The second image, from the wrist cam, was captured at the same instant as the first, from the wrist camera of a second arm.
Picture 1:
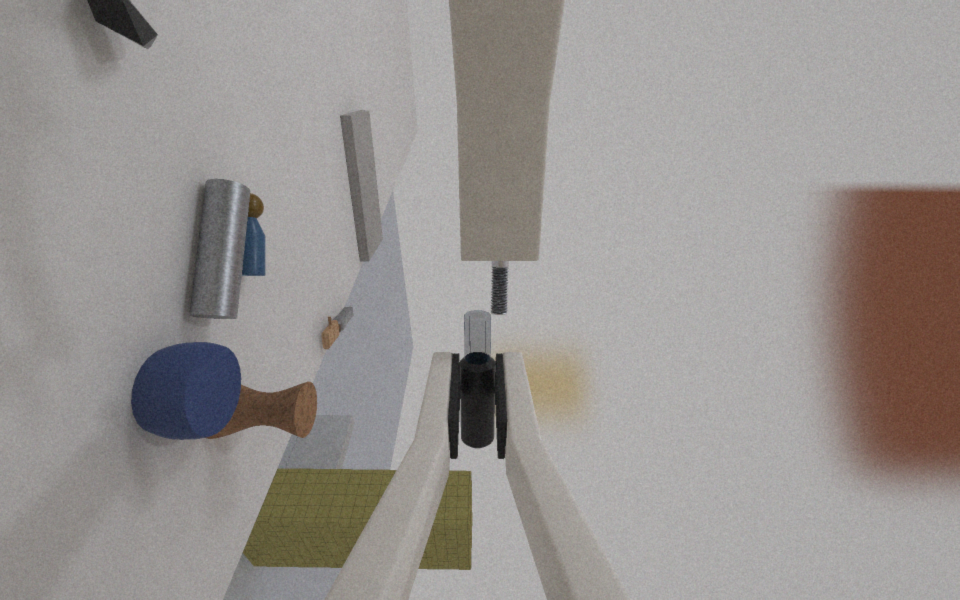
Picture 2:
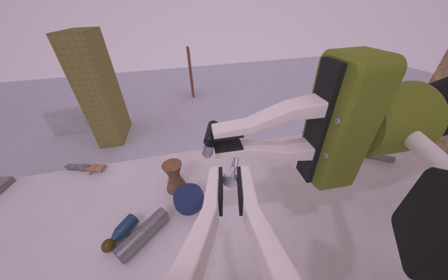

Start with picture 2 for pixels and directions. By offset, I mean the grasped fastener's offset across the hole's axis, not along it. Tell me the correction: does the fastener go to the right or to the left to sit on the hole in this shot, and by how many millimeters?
To the left, 21.2 millimeters

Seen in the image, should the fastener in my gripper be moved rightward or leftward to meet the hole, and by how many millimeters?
Leftward, 21.2 mm

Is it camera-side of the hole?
Yes.

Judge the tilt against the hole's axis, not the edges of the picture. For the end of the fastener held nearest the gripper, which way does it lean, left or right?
left

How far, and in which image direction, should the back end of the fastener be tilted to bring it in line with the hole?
10° to the right

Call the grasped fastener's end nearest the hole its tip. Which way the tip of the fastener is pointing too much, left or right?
It points too much to the right.
